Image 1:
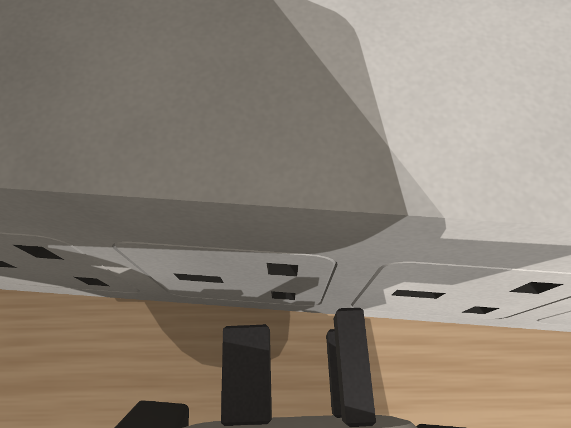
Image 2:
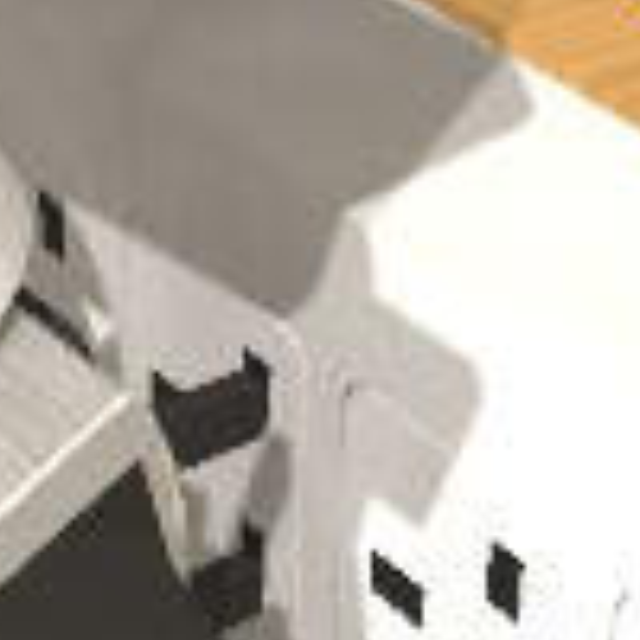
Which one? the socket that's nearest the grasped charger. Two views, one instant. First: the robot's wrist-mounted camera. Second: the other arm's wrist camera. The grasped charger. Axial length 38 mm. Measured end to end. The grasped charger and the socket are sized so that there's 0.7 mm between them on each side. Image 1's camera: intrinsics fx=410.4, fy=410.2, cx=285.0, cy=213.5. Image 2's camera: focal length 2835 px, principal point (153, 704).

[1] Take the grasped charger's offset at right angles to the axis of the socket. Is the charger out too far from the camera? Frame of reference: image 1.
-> No
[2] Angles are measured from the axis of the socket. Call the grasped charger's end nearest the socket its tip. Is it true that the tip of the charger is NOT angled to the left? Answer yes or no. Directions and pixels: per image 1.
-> no
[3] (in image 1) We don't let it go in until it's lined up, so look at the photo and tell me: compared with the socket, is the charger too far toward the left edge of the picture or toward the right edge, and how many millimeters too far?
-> Toward the right edge, 10.7 mm
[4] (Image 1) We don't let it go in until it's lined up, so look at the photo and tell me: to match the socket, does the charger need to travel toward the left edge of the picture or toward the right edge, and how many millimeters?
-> Toward the left edge, 10.7 mm
